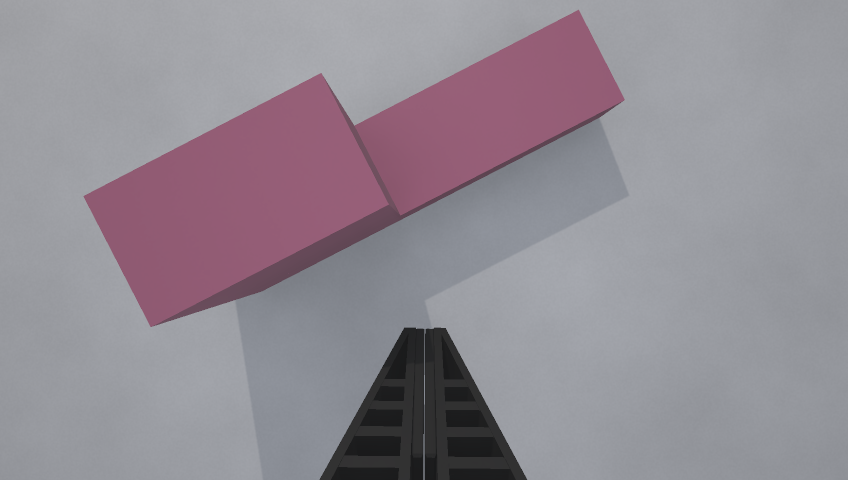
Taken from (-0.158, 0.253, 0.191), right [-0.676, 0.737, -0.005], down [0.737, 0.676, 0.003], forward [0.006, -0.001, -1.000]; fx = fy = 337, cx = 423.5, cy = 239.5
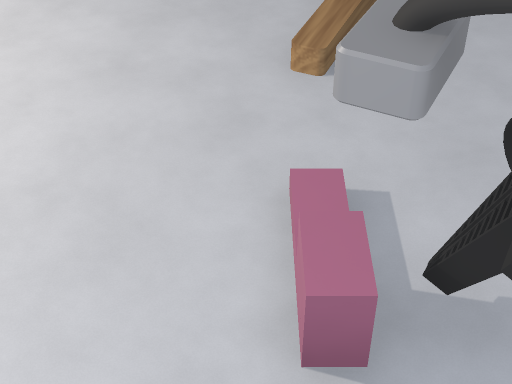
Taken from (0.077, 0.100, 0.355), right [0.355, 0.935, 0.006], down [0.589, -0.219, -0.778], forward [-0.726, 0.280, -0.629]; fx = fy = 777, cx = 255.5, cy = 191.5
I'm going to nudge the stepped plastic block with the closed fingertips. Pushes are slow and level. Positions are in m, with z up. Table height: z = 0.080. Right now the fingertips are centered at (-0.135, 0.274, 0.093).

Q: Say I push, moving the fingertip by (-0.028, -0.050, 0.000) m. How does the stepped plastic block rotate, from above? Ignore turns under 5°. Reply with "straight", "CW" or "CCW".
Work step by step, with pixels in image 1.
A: The push goes from (424, 347) to (361, 160).
In image 1, it goes mostly up.
The center of mass is at (351, 180). Projected to the push's height, it's at (355, 182).
The push's line passes right of the center of mass.
Pushing up, right of the center of mass, turns it counterclockwise.
Answer: CCW
